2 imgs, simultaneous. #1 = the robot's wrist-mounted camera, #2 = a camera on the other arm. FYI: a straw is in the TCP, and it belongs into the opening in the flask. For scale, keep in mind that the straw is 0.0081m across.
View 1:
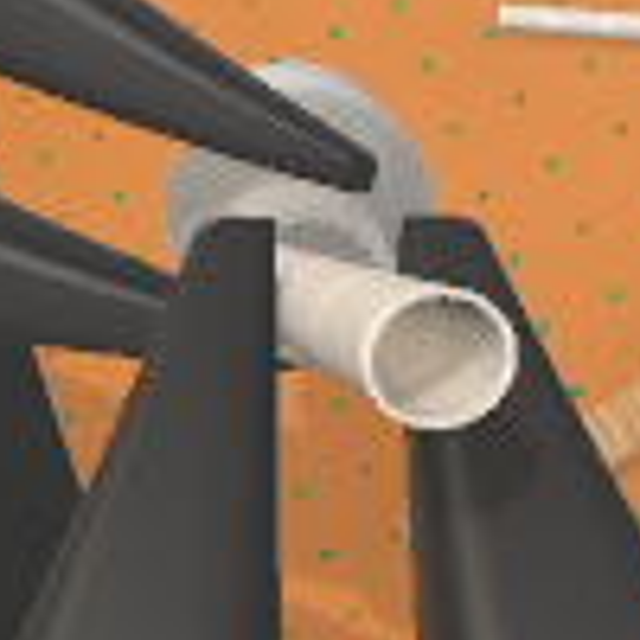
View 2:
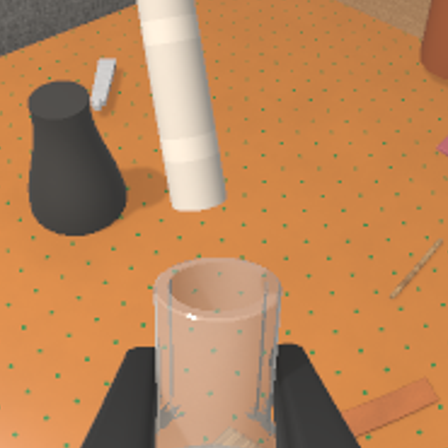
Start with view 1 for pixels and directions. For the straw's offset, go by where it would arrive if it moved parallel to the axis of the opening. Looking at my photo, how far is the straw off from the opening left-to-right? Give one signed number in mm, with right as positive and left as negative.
-7.4 mm
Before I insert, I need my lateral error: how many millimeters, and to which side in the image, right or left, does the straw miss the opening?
7.4 mm, left
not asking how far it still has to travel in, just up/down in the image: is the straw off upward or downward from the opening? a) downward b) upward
b
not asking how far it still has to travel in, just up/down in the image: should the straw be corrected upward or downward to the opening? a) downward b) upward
a
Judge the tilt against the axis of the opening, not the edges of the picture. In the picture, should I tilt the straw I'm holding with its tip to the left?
No
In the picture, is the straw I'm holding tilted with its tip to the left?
Yes
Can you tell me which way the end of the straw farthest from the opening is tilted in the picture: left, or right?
Right
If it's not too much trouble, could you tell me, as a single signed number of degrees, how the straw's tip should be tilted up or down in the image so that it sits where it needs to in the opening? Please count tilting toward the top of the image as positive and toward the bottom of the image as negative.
+8°
